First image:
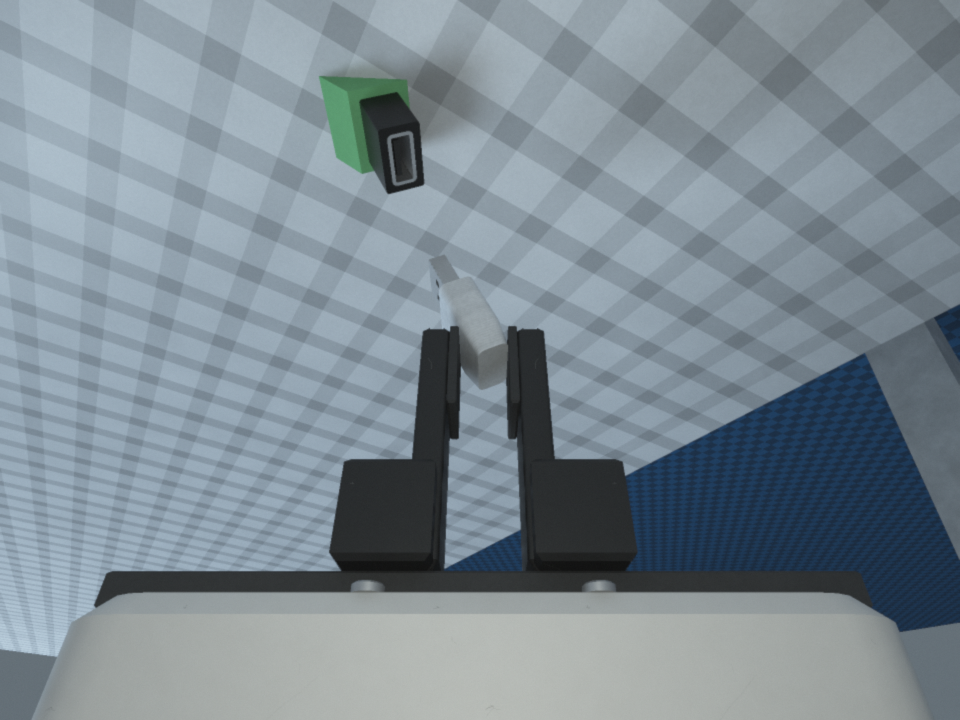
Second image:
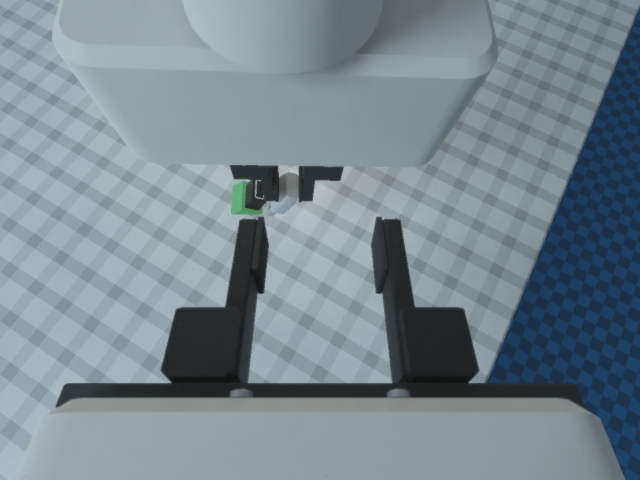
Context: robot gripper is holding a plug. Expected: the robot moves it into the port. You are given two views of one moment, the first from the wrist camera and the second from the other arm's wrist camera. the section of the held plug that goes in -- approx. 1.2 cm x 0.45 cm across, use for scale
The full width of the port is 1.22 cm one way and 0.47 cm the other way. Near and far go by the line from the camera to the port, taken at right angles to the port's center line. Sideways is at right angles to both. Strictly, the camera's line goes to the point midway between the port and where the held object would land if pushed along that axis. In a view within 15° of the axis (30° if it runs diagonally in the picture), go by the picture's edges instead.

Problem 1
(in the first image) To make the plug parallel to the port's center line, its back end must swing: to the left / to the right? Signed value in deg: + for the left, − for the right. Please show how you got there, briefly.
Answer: Tip at [438, 273]
30 mm back along its center line: [487, 358]
If it were straight, that would be at [486, 358]
The difference has a component of 0.6 px to the right
At about 4.41 px/mm, that's 0.6 / 4.41 = 0.1 mm
Its back end leans asin(0.1 / 30) = 0° that way
So: 0
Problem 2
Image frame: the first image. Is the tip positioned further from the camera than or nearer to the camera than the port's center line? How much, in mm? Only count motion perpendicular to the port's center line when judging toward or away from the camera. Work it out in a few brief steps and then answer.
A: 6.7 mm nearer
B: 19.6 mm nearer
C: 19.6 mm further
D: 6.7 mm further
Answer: The first image: tip at [438, 273], port at [402, 159]
The second image: tip at [270, 206], port at [259, 189]
Let g be the gap along the axis, d the offset away from the first image's camera, and s the offset to the right in the first image
s ≈ -7.2 mm
In the first image it looks 27.5 mm out along the axis: 0.59 g + 0.81 d + 0.03 s = 27.5
In the second image it looks -4.1 mm out along the axis: 0.53 g - 0.5 d + 0.68 s = -4.1
Solving: g = 20.0 mm, d = 19.6 mm
So: C
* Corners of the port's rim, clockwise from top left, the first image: [390, 138], [409, 134], [413, 178], [396, 182]
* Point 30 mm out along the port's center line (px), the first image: [448, 232]
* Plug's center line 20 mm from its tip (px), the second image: [283, 194]
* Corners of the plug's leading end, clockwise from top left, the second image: [266, 197], [273, 198], [273, 216], [266, 215]
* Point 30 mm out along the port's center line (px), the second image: [276, 169]
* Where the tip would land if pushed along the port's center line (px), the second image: [258, 218]
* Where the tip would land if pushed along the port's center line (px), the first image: [410, 226]
